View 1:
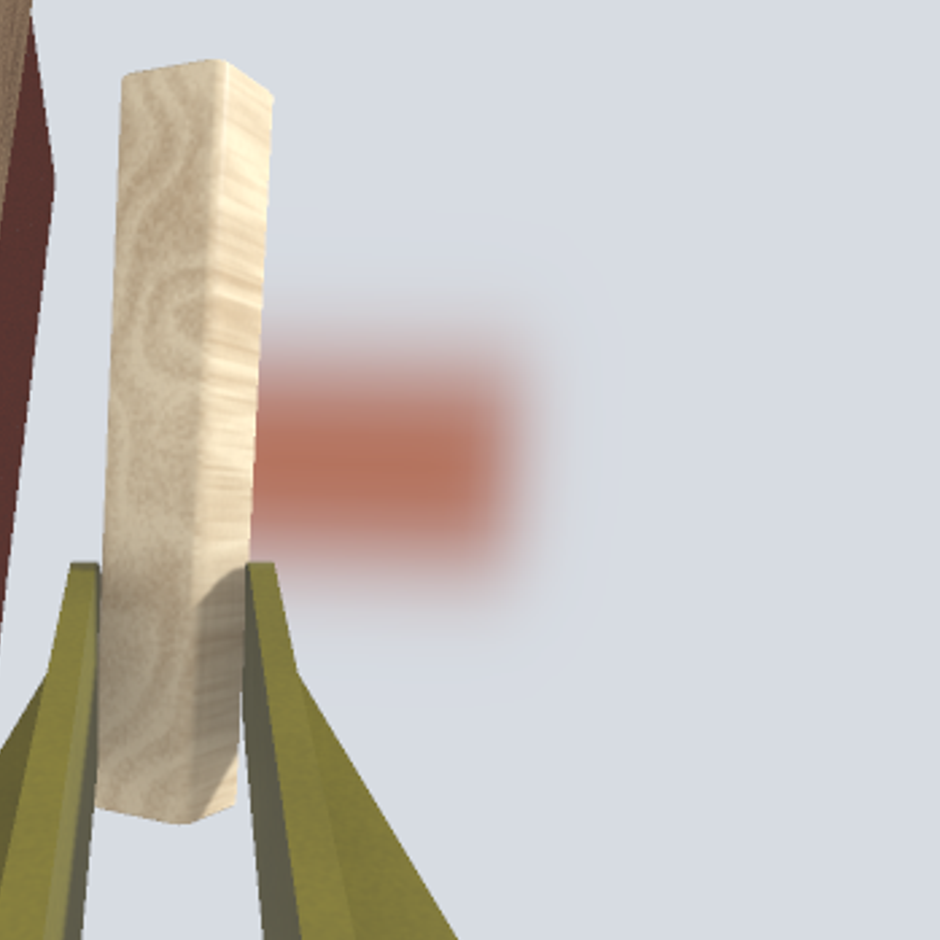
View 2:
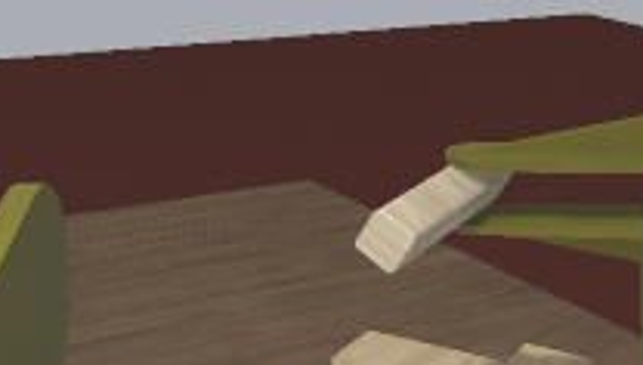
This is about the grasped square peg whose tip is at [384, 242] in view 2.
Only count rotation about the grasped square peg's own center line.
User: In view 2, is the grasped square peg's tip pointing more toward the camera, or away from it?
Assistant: toward
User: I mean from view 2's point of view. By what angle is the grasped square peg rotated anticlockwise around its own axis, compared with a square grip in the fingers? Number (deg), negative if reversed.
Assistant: -31
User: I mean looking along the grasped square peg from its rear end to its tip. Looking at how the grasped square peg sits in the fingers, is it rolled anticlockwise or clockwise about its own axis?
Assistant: anticlockwise
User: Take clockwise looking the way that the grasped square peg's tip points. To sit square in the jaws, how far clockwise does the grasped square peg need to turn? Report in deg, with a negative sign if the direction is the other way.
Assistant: 31
